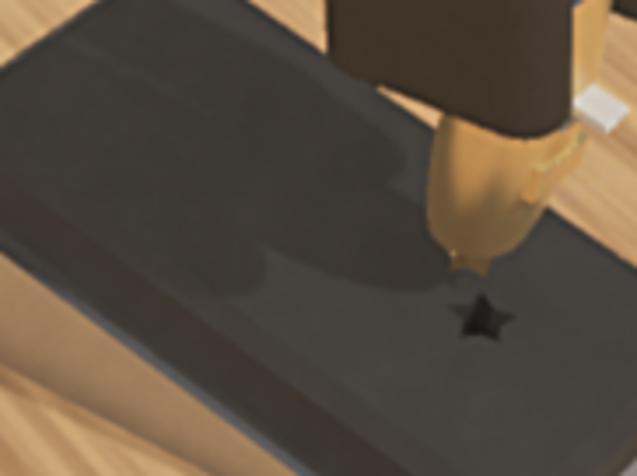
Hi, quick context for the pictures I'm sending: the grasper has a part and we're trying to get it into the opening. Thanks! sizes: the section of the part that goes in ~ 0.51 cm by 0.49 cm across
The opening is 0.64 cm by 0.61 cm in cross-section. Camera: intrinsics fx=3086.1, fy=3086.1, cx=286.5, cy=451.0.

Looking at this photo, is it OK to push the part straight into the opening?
No. Move the part 3 mm right and 4 mm to the near side. Then slide it straight in.
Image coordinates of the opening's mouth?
x=481, y=319
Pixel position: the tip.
x=467, y=256
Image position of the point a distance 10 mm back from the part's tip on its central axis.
x=492, y=176
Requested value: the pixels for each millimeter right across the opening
11.4
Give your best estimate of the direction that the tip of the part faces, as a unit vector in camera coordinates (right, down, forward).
[-0.17, 0.64, 0.75]
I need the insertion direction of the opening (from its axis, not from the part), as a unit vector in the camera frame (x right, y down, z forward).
[-0.17, 0.63, 0.76]
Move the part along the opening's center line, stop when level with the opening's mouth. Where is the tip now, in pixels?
x=460, y=278
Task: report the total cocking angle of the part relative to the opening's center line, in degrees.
1 deg
